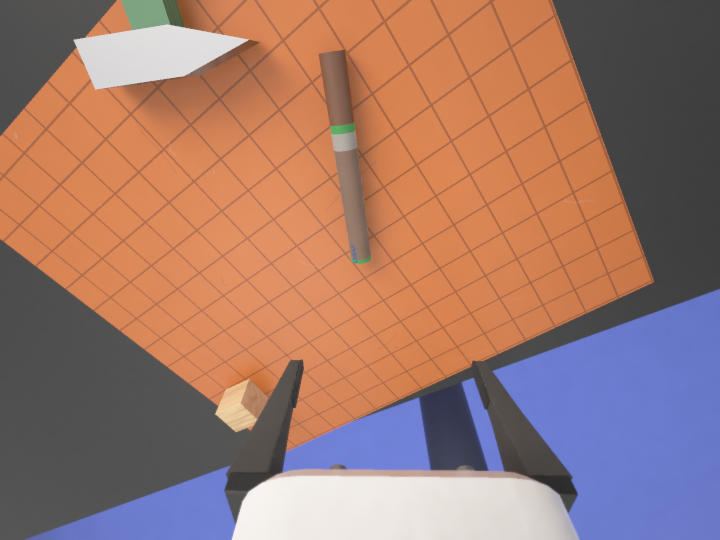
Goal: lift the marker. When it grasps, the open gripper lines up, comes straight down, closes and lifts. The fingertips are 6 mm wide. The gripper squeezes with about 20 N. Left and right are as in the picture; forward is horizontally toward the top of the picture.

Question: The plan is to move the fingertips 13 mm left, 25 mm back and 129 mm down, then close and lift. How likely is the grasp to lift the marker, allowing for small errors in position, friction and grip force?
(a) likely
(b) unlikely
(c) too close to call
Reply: b

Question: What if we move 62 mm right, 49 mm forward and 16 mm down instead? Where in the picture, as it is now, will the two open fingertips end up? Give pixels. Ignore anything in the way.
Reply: (449, 247) and (630, 248)

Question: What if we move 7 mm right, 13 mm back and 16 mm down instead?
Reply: (323, 360) and (472, 361)

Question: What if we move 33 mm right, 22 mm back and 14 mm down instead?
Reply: (375, 377) and (522, 378)

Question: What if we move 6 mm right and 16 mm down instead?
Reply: (319, 339) and (474, 340)

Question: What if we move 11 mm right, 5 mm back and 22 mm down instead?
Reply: (333, 340) and (481, 341)

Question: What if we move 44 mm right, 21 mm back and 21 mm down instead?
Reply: (396, 365) and (539, 366)

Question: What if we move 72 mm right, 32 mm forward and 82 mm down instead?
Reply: (440, 225) and (565, 225)

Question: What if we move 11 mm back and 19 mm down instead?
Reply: (310, 353) and (458, 354)
